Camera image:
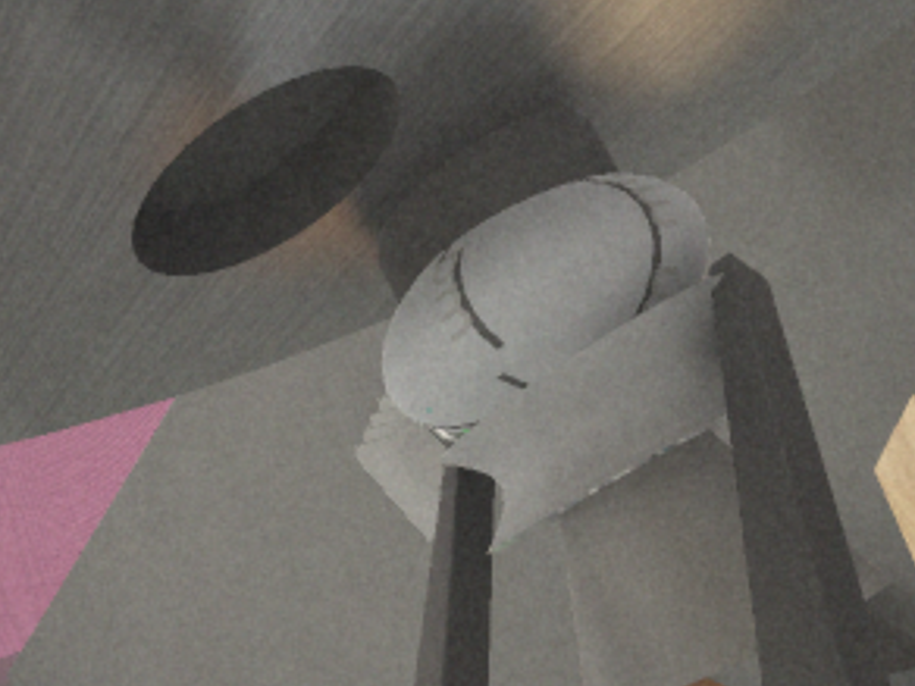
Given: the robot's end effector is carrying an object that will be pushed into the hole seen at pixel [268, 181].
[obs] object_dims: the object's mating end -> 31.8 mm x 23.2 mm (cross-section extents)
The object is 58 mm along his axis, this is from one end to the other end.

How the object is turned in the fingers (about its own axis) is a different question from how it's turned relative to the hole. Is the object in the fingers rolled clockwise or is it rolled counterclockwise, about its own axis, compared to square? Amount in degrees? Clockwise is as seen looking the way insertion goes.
counterclockwise, 0.3°
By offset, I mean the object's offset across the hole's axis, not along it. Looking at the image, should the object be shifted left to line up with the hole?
Yes
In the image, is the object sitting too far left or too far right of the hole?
Right
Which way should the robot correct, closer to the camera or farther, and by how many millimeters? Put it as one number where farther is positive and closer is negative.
-22.8 mm
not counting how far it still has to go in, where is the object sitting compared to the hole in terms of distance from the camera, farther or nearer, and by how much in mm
farther, 22.8 mm
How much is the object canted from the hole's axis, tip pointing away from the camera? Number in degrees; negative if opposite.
-0.9
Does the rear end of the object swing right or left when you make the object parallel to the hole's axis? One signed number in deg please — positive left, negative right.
-0.6
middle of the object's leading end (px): (477, 189)
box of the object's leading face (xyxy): [376, 108, 580, 259]
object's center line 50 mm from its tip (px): (689, 581)
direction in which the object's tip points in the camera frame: [-0.47, -0.87, 0.17]
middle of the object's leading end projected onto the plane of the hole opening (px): (472, 180)
